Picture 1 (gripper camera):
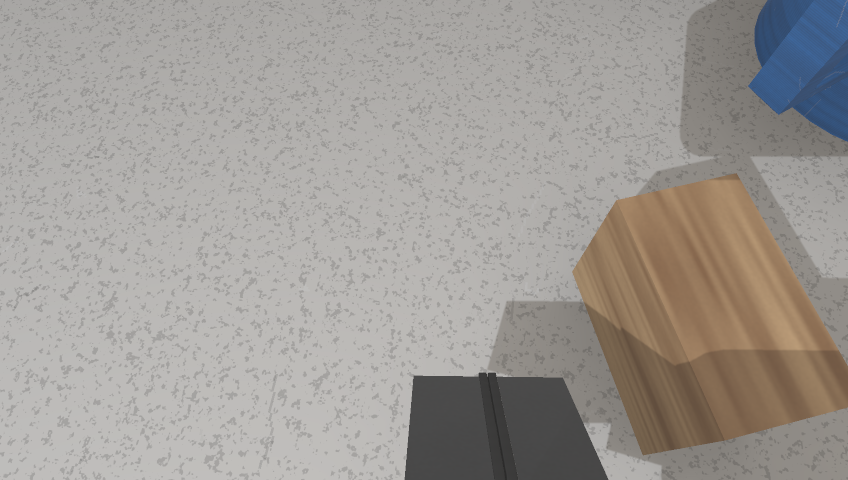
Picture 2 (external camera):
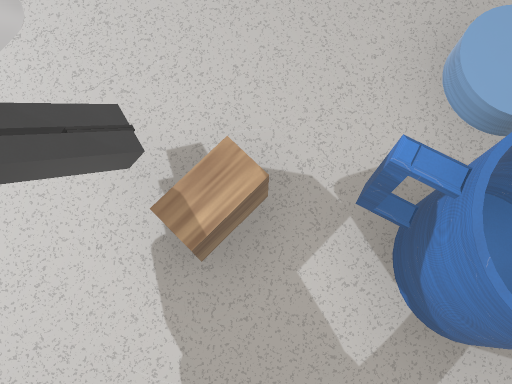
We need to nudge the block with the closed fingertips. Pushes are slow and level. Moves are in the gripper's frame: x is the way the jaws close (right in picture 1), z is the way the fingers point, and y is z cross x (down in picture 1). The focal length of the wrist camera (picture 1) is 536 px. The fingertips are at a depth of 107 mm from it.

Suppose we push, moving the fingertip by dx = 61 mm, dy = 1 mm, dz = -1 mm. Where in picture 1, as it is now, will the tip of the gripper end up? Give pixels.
(798, 413)

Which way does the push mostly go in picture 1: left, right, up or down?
right

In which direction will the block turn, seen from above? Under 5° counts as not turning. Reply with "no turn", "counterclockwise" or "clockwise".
counterclockwise
